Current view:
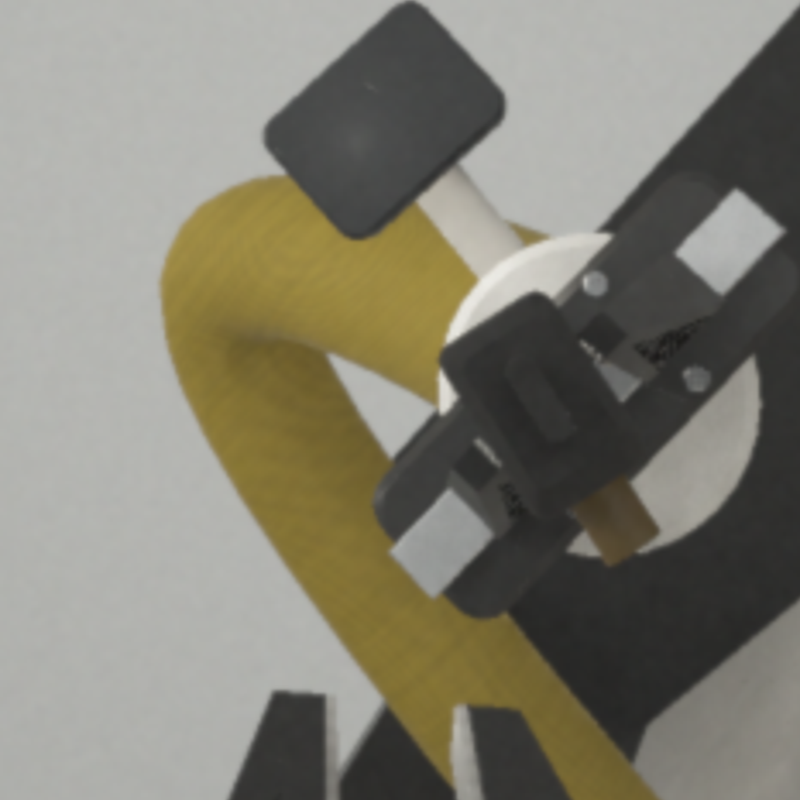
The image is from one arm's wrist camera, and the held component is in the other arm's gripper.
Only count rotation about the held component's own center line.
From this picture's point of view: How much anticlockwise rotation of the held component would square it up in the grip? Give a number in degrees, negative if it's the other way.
13
